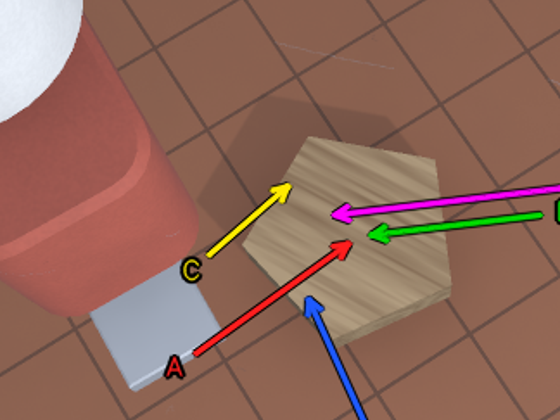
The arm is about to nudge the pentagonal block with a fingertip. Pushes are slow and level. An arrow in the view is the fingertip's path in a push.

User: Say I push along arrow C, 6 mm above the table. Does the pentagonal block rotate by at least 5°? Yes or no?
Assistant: Yes
